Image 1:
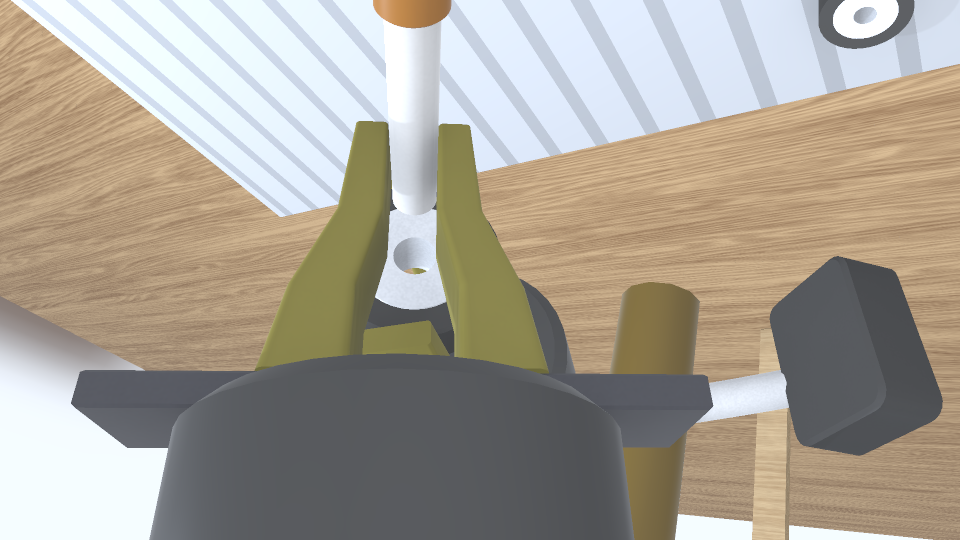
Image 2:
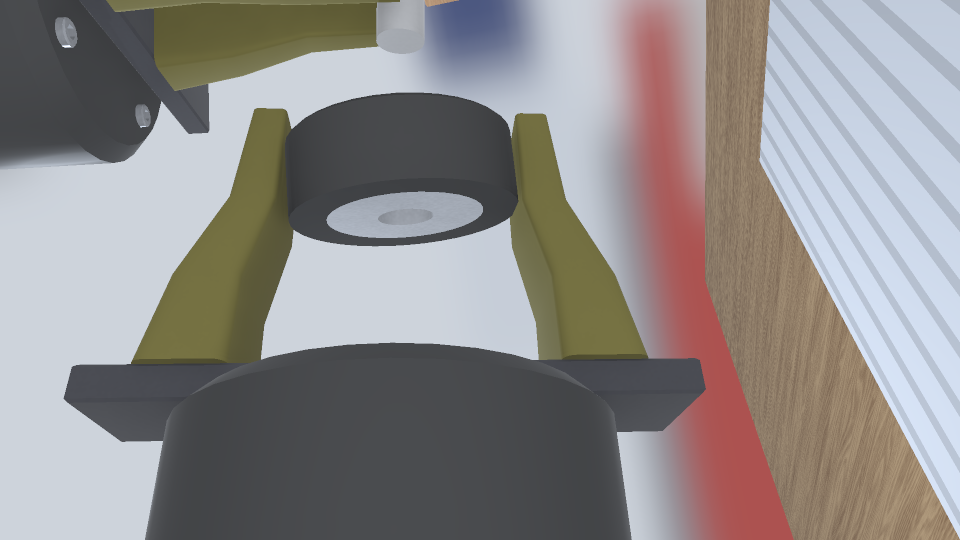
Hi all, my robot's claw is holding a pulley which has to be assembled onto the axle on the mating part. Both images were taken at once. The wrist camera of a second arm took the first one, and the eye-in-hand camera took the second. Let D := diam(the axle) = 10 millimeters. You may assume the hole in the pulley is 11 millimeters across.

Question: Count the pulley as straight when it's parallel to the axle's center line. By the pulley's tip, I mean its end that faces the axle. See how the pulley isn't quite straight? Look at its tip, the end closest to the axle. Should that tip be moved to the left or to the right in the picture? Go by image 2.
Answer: Right
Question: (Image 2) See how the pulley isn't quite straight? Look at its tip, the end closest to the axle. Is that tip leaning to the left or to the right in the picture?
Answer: Left
